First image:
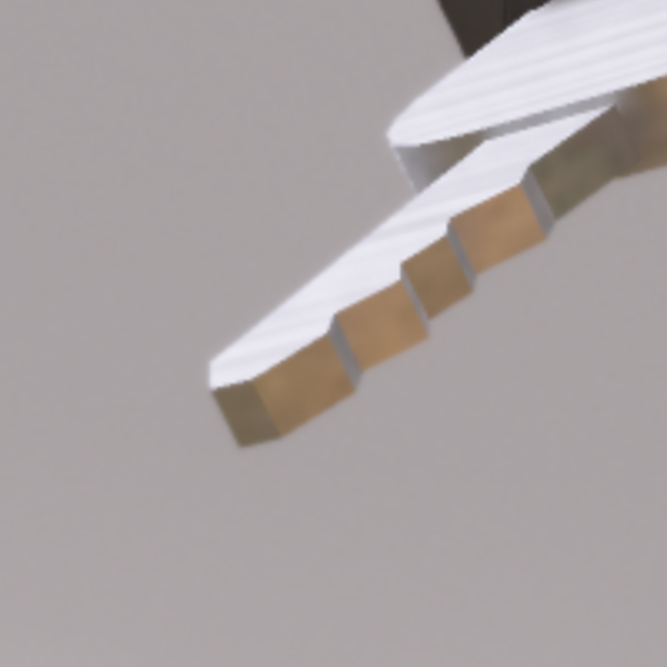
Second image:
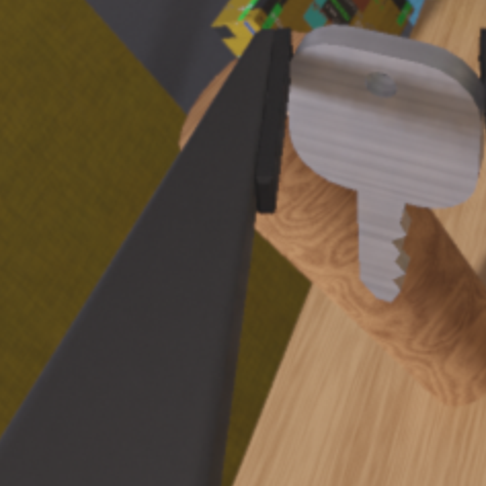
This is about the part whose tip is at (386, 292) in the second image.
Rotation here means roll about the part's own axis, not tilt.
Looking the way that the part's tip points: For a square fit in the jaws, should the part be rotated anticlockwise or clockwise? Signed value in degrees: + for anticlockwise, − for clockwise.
17

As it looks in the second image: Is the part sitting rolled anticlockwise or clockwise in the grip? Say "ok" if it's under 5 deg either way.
clockwise

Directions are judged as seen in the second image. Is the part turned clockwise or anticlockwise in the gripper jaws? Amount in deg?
17 deg clockwise
